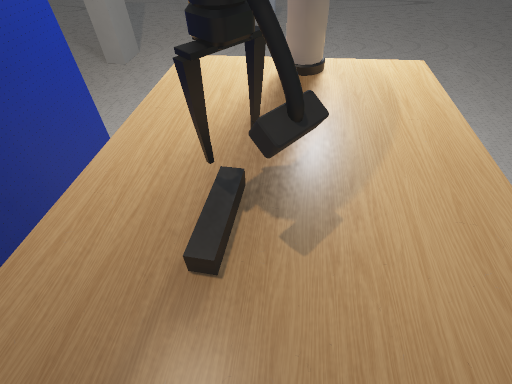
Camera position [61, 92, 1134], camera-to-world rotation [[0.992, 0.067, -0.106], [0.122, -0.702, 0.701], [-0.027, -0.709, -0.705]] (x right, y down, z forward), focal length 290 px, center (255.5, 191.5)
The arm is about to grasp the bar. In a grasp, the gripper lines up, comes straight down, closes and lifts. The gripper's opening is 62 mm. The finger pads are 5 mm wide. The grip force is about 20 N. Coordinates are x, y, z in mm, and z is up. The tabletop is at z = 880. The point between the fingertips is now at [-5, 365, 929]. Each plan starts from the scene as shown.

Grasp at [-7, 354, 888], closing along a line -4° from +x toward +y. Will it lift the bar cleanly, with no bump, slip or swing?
Yes

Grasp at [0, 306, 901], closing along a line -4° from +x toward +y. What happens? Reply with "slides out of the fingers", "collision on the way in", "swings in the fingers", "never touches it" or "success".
success

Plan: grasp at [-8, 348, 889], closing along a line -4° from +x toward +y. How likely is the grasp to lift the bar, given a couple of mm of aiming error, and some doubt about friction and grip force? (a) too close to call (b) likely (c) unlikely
b

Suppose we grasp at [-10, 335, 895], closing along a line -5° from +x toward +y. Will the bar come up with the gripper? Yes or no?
Yes

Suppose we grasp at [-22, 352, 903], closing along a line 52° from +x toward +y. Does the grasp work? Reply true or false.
false

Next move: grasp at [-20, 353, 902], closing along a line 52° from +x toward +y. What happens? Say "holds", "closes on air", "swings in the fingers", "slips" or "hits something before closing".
slips

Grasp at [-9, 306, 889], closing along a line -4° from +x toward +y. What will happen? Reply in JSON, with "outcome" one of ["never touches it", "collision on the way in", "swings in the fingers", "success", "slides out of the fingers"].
{"outcome": "success"}

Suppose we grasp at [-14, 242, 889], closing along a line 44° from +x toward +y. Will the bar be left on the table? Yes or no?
Yes

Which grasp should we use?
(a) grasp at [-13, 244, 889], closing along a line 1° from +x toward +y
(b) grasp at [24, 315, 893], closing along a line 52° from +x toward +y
(a)
